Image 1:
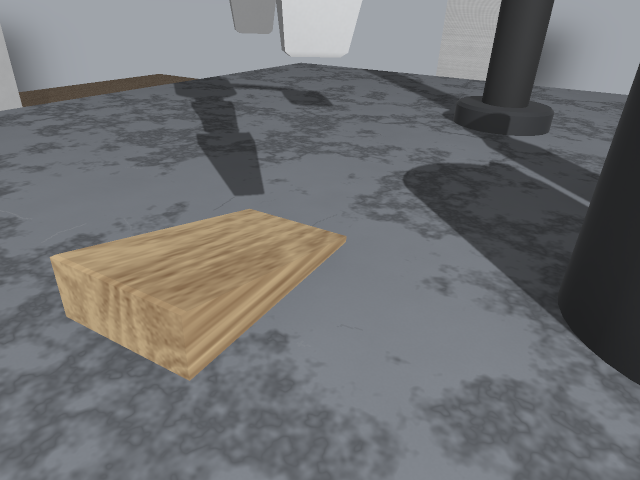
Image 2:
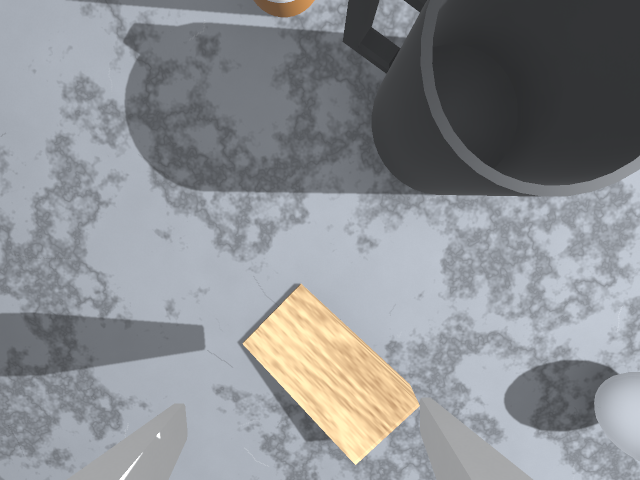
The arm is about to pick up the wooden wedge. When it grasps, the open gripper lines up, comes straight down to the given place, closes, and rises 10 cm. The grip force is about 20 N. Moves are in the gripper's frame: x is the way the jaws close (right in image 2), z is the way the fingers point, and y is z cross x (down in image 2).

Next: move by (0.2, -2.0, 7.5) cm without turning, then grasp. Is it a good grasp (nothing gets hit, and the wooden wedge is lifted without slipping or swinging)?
No.

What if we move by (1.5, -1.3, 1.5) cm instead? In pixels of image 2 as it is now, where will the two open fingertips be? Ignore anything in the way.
(230, 369) and (444, 363)
